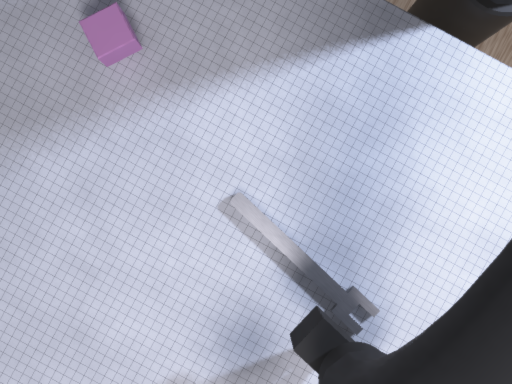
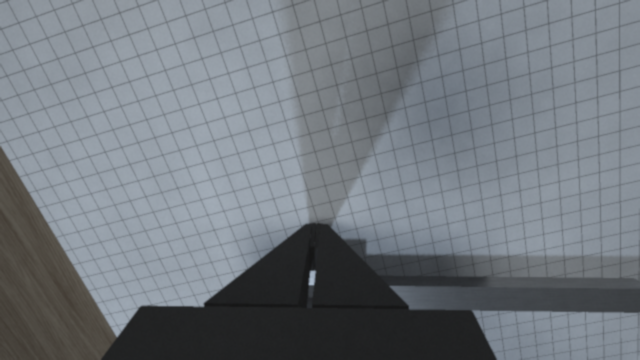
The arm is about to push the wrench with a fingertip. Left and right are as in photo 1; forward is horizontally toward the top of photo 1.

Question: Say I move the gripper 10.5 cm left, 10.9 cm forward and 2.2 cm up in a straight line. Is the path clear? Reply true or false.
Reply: true
